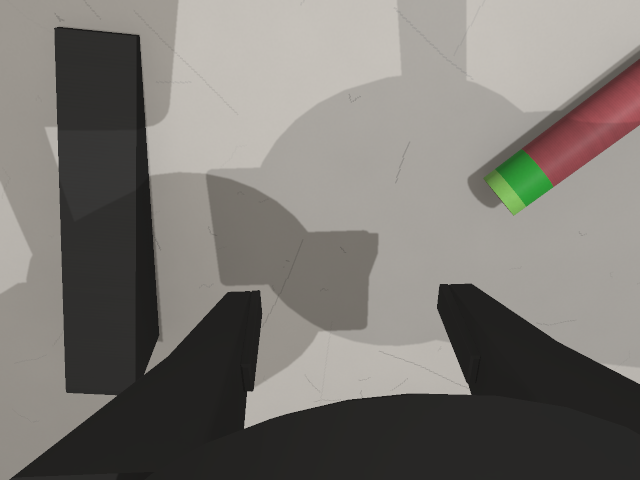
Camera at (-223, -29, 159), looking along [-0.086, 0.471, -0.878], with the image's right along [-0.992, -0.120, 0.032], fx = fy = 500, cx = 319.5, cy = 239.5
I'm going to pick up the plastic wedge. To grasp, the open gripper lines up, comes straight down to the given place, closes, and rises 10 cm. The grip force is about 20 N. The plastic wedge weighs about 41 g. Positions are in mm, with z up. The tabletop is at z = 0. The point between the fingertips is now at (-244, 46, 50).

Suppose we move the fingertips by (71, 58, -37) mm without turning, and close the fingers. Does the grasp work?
Yes
